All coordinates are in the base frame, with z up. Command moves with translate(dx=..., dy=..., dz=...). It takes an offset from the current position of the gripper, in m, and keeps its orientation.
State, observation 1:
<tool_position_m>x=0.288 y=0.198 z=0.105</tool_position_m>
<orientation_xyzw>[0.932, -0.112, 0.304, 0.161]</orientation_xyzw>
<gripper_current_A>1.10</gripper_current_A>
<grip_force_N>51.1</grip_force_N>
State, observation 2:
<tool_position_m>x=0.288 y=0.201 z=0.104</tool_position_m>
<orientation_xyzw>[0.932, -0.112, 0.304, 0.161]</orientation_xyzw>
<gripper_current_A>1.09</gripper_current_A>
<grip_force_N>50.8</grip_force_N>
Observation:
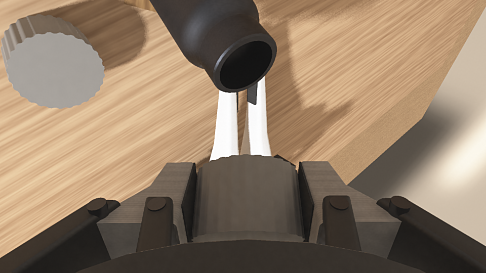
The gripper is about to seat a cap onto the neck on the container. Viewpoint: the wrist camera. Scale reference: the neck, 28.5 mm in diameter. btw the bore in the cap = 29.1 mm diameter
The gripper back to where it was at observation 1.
translate(dx=0.000, dy=-0.003, dz=0.001)

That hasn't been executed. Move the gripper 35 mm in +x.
translate(dx=0.035, dy=0.000, dz=0.000)
